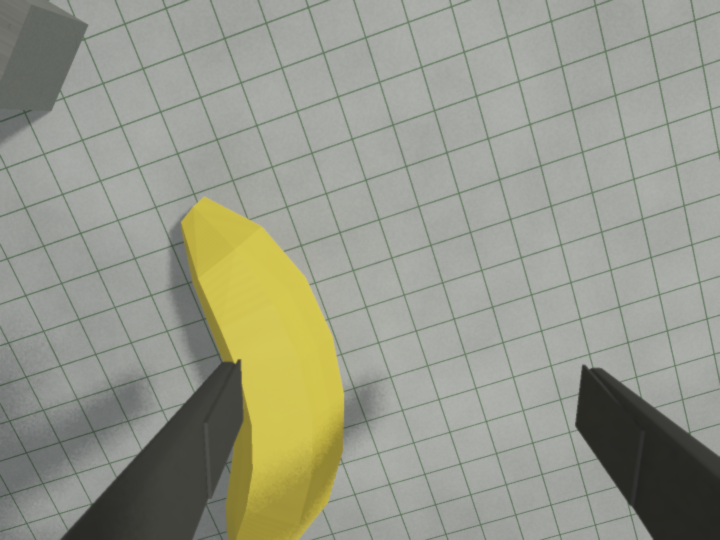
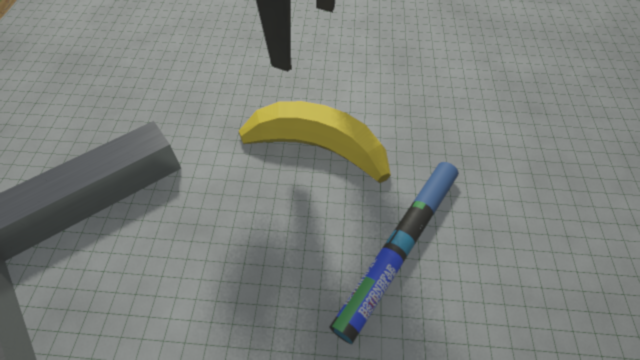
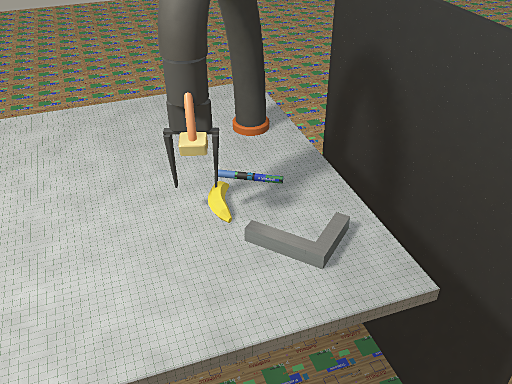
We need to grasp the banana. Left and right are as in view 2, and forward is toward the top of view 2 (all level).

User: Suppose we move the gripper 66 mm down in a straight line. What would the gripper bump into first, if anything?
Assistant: The banana
